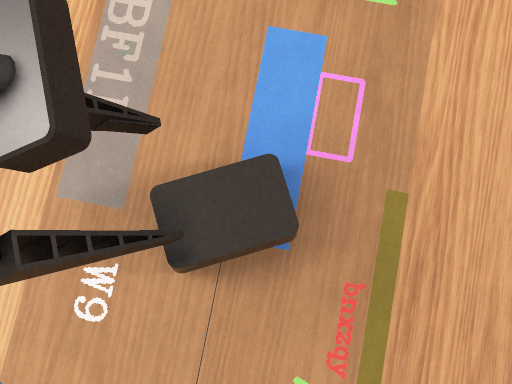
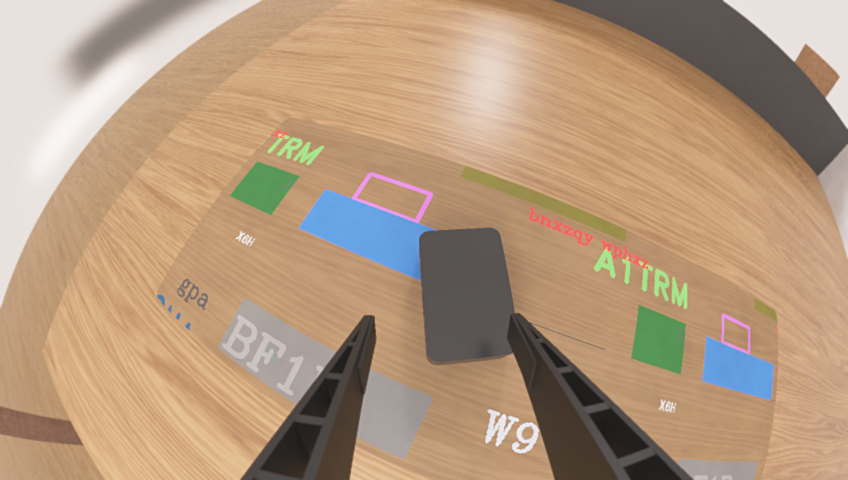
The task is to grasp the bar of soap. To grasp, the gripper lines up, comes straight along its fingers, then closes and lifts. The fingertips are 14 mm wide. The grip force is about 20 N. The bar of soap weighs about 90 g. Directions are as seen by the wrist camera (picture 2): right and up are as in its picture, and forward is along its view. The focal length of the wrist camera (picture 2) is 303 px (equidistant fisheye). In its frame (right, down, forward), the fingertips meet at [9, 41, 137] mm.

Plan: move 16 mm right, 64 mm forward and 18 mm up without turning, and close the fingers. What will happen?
It's held firmly, and lifts cleanly.
